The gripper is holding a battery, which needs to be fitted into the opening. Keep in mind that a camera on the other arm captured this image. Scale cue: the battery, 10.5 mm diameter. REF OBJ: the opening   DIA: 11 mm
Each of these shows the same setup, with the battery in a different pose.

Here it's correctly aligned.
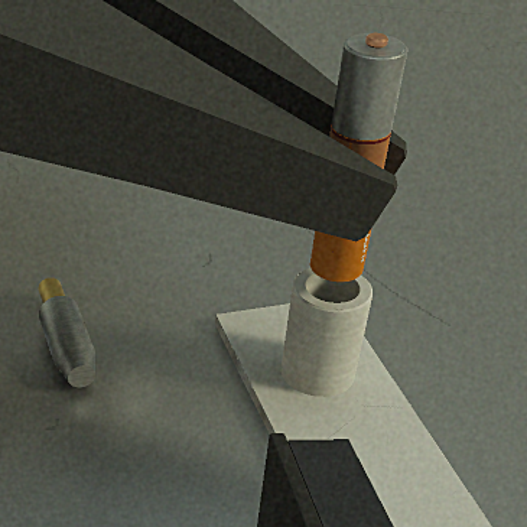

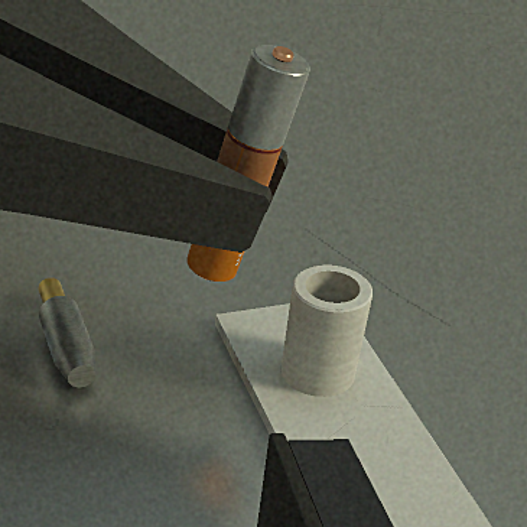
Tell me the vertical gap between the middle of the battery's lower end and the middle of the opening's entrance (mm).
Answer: 2

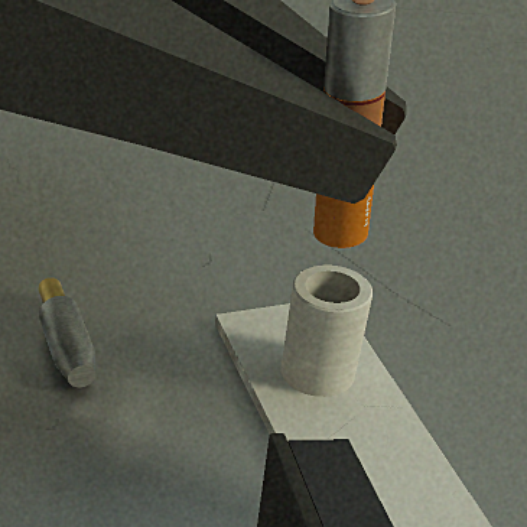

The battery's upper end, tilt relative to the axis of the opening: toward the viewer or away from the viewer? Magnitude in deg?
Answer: 3° toward

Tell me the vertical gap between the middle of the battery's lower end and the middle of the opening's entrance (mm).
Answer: 11
